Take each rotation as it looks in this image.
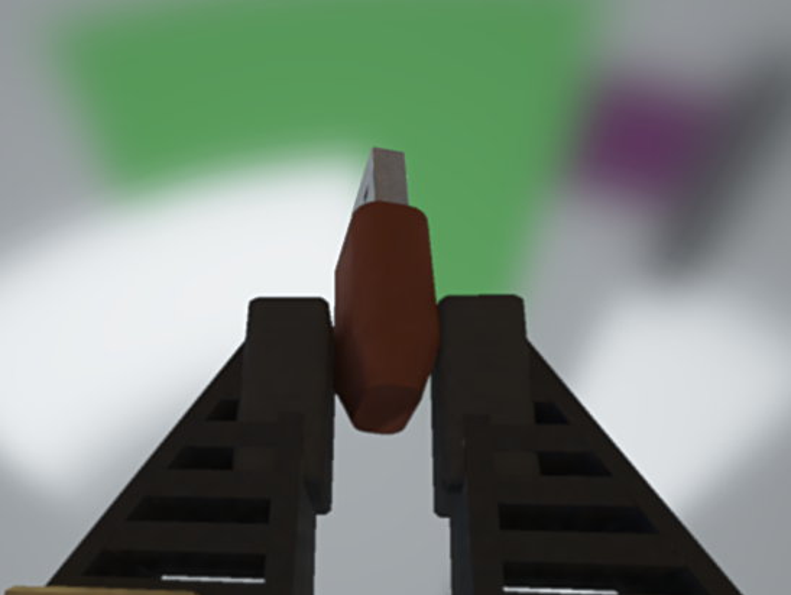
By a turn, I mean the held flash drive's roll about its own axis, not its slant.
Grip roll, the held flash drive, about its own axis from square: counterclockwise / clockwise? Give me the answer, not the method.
Clockwise
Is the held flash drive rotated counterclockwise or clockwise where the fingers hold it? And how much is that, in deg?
Clockwise, 16°
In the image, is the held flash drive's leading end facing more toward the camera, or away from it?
Away
